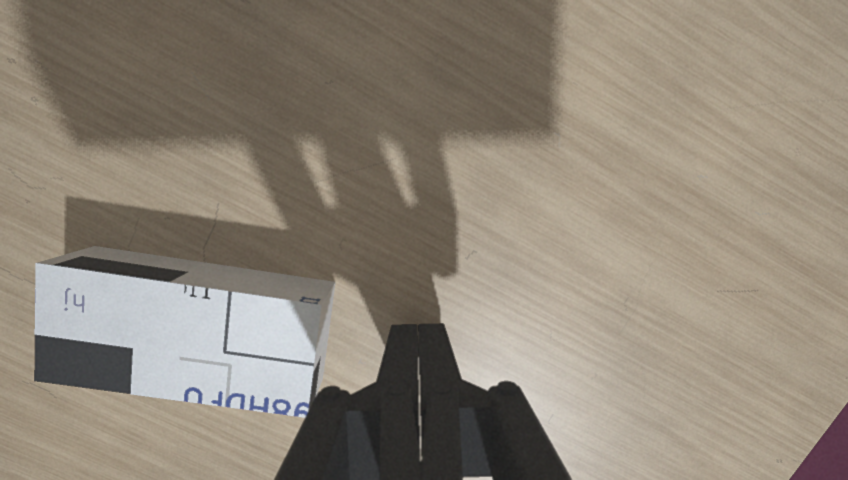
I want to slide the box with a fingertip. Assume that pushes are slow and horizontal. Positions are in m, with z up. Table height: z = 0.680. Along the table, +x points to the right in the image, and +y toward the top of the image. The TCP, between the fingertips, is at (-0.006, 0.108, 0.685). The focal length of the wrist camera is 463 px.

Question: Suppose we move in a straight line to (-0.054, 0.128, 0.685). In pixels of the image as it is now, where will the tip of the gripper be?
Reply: (274, 294)

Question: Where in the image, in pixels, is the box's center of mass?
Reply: (195, 328)

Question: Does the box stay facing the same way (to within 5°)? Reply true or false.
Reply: false
